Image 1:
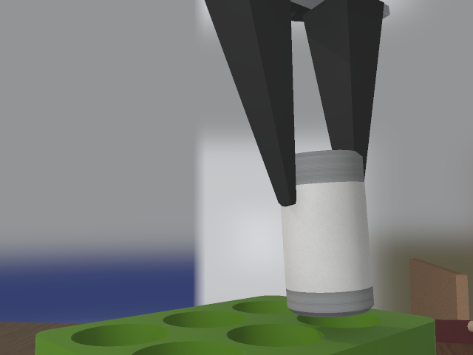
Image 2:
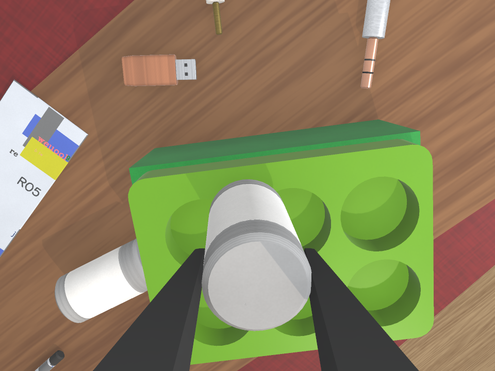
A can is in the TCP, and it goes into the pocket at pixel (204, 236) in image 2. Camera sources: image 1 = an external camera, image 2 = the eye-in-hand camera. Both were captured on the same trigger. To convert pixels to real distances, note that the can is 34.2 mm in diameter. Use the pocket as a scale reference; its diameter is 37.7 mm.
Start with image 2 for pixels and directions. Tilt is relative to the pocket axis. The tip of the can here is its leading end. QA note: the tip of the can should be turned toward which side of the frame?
Right

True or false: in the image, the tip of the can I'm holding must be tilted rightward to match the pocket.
True

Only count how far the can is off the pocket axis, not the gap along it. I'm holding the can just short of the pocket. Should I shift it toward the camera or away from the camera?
I should shift it away from the camera.

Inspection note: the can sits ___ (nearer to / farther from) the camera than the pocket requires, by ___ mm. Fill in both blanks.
Nearer to, 16 mm

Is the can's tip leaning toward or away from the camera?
It's leaning toward the camera.
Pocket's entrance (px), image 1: x=339, y=318
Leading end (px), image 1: x=330, y=309
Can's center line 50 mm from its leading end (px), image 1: x=321, y=185
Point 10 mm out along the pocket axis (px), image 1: x=338, y=295
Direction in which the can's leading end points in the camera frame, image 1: [0.06, 0.99, -0.09]
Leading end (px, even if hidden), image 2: x=247, y=214
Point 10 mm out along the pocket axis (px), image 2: x=202, y=245
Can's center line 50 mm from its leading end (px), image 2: x=255, y=267
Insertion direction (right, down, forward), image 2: [-0.02, -0.25, 0.97]
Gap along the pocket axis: 8 mm
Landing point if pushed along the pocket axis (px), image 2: x=246, y=208
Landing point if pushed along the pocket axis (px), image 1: x=330, y=330

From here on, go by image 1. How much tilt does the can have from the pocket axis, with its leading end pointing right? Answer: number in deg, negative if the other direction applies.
3
